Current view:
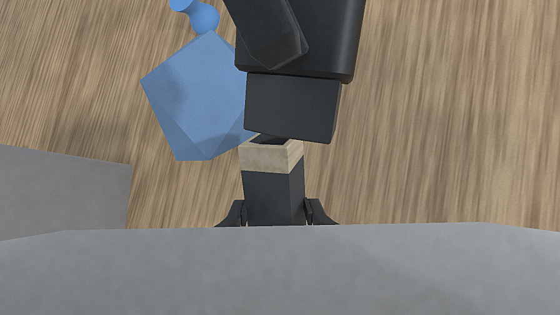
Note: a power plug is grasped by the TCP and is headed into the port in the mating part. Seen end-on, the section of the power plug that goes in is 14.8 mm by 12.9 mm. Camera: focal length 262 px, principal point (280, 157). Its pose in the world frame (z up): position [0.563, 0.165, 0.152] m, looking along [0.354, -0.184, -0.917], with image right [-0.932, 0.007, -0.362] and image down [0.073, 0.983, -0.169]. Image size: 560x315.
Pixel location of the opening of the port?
(272, 138)

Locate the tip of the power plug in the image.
(292, 131)

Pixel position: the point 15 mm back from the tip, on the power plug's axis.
(304, 30)

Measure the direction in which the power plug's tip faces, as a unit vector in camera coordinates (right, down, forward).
[-0.10, 0.96, 0.25]

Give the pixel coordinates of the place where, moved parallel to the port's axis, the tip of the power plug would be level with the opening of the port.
(297, 213)

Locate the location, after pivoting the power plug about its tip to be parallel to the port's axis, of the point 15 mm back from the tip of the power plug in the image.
(287, 28)

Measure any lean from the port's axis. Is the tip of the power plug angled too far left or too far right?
Too far left

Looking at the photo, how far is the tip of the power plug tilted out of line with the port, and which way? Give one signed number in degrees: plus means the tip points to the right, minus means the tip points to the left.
-10°

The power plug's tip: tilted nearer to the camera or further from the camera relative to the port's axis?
nearer

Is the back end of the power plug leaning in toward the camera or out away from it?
away

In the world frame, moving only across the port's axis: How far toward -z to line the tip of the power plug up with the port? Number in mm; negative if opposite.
40

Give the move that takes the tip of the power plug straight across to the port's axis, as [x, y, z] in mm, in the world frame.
[21.6, -26.0, -39.6]

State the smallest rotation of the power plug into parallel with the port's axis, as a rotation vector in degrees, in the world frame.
[-8, 5, 6]

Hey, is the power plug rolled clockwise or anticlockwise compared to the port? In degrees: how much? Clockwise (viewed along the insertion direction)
anticlockwise, 5°

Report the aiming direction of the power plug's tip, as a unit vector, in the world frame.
[0.25, 0.90, -0.36]

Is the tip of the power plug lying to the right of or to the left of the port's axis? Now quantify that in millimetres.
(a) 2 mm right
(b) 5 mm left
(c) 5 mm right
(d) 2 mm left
c

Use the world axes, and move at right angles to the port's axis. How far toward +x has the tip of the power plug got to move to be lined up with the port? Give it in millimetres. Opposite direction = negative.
22

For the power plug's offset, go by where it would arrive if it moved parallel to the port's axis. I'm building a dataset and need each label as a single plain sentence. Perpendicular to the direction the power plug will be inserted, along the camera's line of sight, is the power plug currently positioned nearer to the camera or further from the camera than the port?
It is positioned nearer to the camera.

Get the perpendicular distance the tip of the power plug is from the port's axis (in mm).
52 mm
